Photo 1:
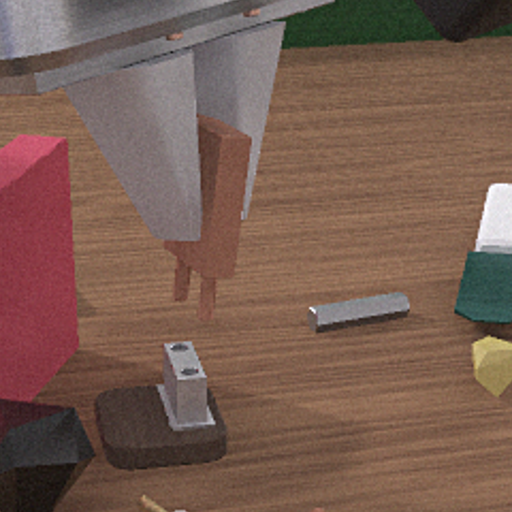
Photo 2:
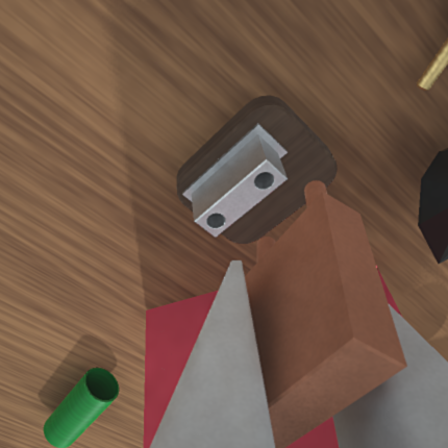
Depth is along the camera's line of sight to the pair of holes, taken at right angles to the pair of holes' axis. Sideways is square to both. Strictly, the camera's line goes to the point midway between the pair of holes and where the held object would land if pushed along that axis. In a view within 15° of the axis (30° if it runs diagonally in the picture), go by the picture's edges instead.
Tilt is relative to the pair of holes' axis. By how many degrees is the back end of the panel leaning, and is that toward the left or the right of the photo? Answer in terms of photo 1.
8°, toward the right.

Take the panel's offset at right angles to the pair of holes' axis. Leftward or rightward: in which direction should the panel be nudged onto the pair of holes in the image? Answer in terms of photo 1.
Leftward

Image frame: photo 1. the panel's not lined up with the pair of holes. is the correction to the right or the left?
to the left

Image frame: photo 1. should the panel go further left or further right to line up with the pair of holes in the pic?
further left

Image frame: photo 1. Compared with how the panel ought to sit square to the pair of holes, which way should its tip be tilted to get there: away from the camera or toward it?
Away from the camera

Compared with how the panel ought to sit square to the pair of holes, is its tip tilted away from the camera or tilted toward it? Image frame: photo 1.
Toward it

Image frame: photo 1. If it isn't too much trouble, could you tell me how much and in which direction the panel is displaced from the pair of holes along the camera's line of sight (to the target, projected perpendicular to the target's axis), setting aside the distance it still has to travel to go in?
12.7 mm toward the camera

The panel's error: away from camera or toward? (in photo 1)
Toward the camera.

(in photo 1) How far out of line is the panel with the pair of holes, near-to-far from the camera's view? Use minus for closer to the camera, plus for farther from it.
-12.7 mm
